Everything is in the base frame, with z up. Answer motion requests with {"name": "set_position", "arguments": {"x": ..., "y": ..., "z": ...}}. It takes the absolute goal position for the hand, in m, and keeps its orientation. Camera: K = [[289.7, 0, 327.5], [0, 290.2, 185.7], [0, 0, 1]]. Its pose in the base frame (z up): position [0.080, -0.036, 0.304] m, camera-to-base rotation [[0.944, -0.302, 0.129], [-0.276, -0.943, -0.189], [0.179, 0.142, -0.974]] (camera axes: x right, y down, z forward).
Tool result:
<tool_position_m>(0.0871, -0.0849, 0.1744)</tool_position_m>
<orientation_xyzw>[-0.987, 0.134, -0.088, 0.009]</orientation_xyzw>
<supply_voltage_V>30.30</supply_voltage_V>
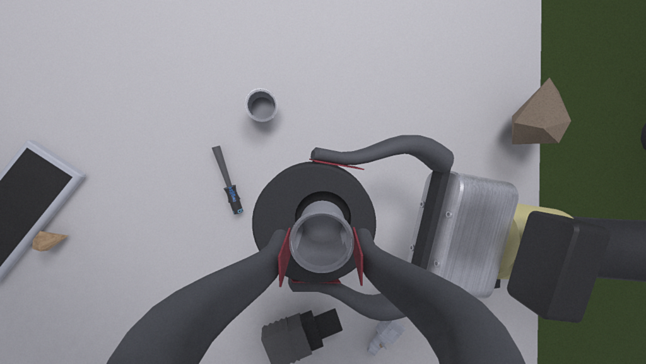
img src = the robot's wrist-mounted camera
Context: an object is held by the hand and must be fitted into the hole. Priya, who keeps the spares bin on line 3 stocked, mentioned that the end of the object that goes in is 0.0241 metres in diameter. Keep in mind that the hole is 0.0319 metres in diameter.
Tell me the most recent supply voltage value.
30.30 V

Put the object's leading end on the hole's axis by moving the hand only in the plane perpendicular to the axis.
{"name": "set_position", "arguments": {"x": 0.0874, "y": -0.0848, "z": 0.1745}}
